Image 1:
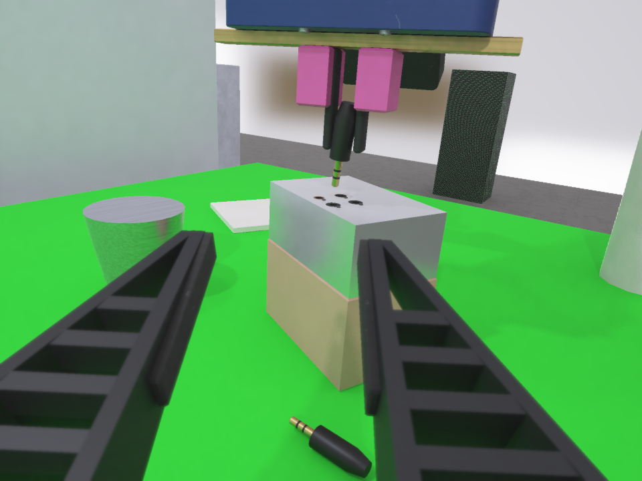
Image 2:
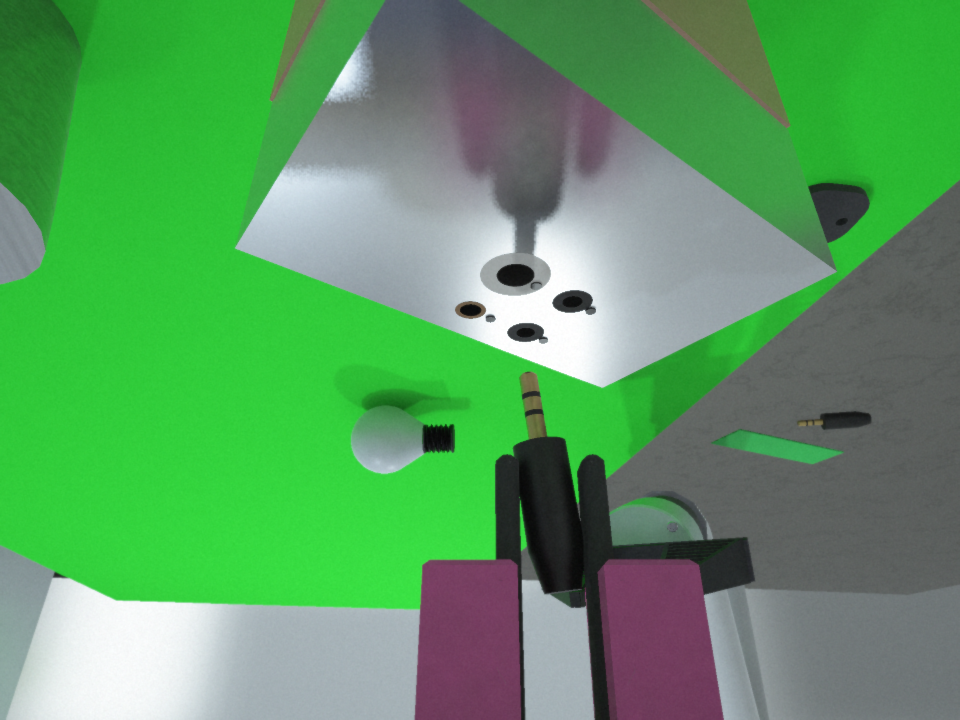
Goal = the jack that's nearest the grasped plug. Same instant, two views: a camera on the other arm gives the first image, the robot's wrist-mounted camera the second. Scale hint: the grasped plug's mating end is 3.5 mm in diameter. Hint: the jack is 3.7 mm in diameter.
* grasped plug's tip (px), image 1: (334, 186)
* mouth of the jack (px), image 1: (333, 204)
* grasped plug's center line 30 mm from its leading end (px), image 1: (345, 123)
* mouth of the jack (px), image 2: (525, 332)
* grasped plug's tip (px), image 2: (527, 374)
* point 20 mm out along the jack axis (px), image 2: (529, 425)
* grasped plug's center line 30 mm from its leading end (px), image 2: (553, 534)
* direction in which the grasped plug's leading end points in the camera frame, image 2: [-0.12, -0.91, 0.40]
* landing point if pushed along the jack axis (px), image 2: (526, 332)
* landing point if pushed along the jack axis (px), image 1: (333, 204)

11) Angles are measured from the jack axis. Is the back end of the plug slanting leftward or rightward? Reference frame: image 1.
It slants rightward.

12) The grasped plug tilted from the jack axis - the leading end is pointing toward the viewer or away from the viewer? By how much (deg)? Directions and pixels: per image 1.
away, 8°

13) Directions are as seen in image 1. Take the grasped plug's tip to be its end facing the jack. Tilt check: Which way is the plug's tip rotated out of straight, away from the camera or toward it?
The tip is rotated 8° away from the camera.

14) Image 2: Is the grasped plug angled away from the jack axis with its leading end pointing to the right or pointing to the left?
left

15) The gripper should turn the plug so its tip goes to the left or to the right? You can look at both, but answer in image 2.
So the tip goes to the right.
